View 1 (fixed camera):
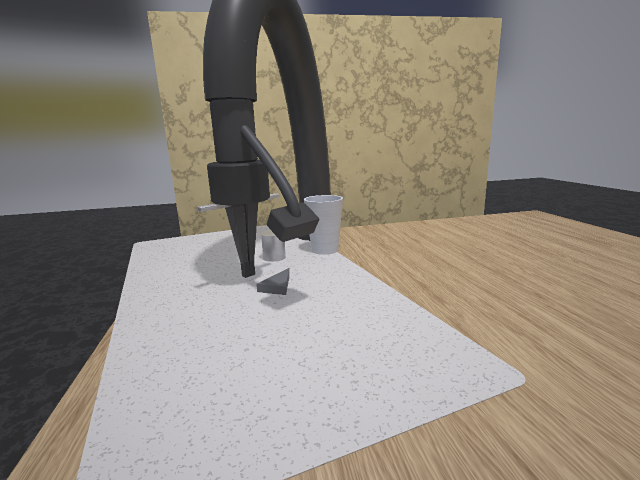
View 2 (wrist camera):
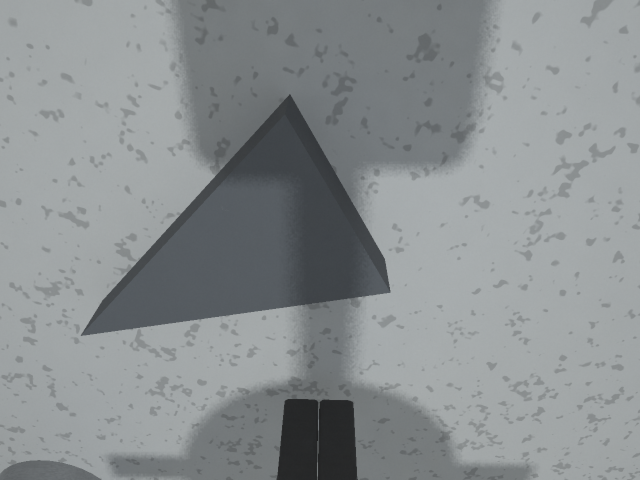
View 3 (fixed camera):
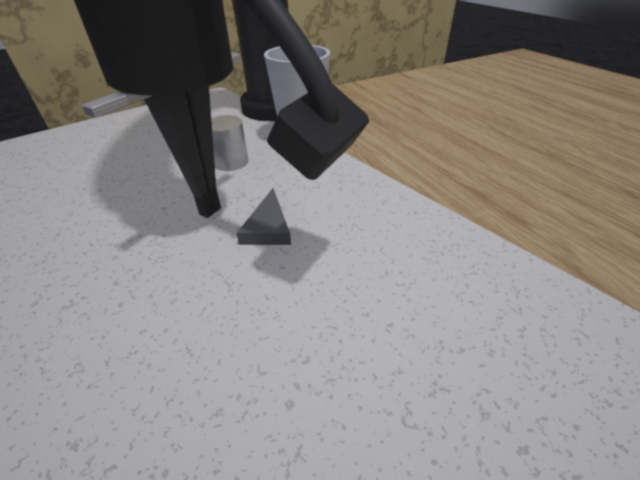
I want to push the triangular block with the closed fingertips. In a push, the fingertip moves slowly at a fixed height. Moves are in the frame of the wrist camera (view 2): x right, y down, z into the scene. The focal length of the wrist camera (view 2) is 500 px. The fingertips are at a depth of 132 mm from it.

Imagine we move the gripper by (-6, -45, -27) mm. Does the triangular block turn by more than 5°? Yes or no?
Yes

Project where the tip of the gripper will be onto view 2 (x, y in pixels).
(291, 245)
